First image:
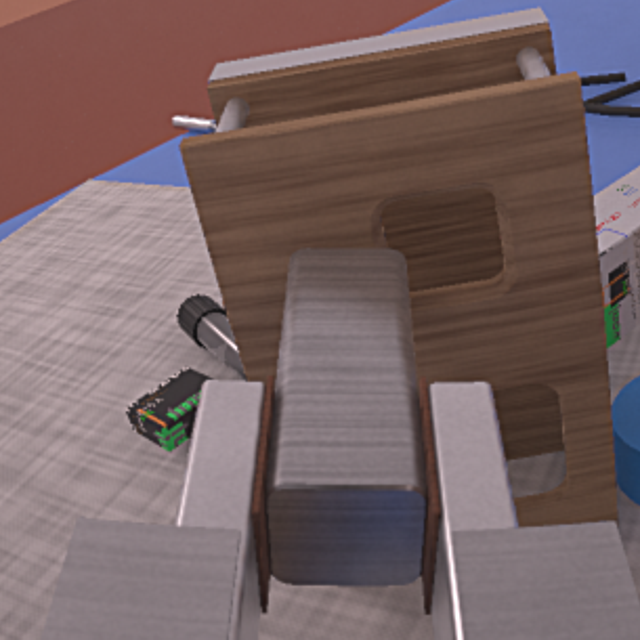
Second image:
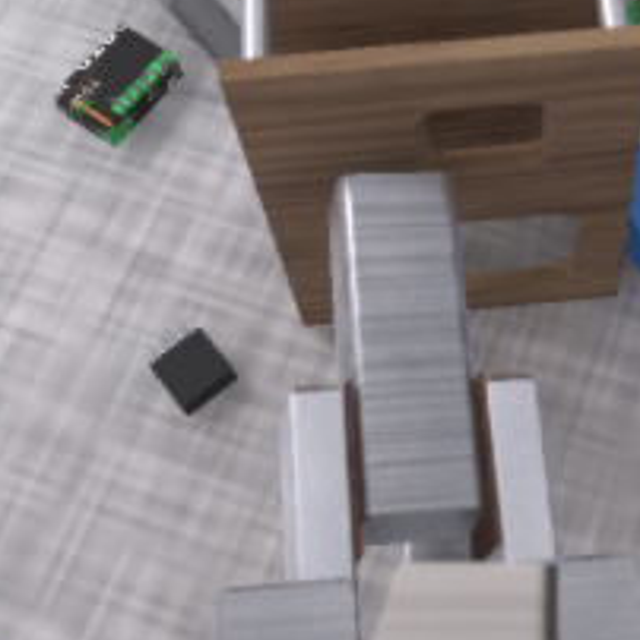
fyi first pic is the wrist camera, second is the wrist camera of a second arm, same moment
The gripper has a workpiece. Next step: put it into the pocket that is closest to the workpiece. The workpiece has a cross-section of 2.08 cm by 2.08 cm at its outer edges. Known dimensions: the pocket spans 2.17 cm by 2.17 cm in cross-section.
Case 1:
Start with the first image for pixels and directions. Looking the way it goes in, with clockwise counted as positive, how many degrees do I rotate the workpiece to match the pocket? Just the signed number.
-11.4

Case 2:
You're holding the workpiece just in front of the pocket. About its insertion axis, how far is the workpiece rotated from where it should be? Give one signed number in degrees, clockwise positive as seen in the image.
+11.4°

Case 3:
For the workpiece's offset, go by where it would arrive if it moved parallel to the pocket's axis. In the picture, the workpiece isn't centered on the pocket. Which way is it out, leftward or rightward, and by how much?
Leftward, 18.2 mm

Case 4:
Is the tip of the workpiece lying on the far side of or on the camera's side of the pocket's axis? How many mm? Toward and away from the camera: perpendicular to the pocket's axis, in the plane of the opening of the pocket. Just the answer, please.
Far side, 4.0 mm

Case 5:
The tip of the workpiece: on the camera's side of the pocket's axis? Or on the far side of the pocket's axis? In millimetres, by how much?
Far side, 4.0 mm

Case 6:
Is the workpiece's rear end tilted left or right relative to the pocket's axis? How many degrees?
Right, 1.4°

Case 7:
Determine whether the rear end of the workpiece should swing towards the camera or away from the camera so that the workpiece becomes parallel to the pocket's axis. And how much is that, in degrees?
Towards, 1.6°

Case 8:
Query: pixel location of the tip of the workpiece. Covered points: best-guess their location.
(347, 295)

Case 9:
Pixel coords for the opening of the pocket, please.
(444, 249)

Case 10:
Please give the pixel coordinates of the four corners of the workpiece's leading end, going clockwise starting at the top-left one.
(291, 248), (404, 249), (400, 339), (293, 338)

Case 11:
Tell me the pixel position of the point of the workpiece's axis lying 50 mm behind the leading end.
(346, 492)

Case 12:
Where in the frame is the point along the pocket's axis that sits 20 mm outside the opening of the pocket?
(452, 307)

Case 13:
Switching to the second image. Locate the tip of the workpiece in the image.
(389, 195)

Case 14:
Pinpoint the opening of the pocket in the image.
(487, 139)

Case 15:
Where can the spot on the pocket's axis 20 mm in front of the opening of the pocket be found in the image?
(497, 239)

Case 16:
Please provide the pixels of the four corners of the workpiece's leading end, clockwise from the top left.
(339, 173), (452, 170), (435, 215), (329, 219)

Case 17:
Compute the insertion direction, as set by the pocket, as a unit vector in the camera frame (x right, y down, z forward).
[-0.11, -0.84, 0.52]

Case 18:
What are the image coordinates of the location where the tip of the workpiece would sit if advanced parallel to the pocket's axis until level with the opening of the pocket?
(386, 151)

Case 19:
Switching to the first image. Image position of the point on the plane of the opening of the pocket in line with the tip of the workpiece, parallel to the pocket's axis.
(348, 270)

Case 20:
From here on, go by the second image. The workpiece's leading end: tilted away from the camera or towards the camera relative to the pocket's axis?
Towards

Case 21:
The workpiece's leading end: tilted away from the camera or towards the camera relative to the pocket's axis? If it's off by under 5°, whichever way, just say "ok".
ok
